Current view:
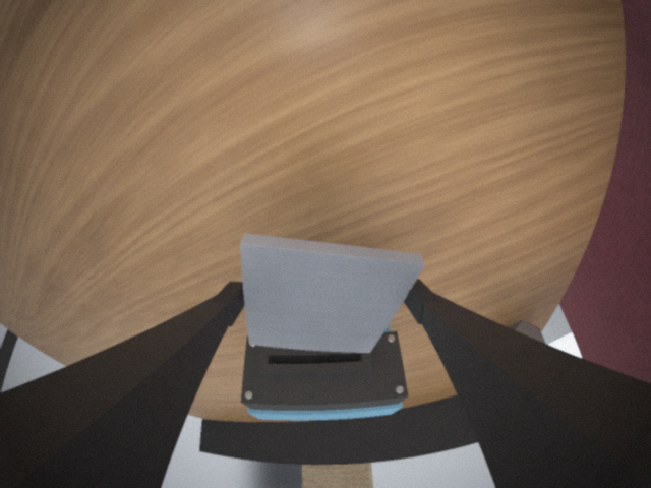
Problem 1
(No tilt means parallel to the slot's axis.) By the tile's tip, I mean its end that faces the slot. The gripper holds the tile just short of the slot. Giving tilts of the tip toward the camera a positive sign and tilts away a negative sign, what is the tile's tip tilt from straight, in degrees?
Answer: +4.3°
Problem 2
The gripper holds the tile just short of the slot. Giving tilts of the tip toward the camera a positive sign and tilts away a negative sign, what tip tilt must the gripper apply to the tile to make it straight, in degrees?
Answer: -4.3°
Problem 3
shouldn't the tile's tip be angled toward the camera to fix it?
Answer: no
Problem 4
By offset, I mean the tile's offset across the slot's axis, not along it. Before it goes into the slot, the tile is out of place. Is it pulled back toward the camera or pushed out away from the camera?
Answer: Pulled back
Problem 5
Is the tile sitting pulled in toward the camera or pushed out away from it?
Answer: Pulled in toward the camera, 8.0 mm.
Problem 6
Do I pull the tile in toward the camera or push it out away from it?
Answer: Push it out away from the camera, 8.0 mm.
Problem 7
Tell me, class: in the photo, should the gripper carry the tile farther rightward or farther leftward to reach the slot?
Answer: It should carry it farther rightward.
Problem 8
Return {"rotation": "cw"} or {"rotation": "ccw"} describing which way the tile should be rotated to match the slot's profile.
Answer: {"rotation": "ccw"}
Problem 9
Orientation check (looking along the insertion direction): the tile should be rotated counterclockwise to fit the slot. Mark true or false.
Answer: True
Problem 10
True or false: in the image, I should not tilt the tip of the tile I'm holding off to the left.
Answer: True
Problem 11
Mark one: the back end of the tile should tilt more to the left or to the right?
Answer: left
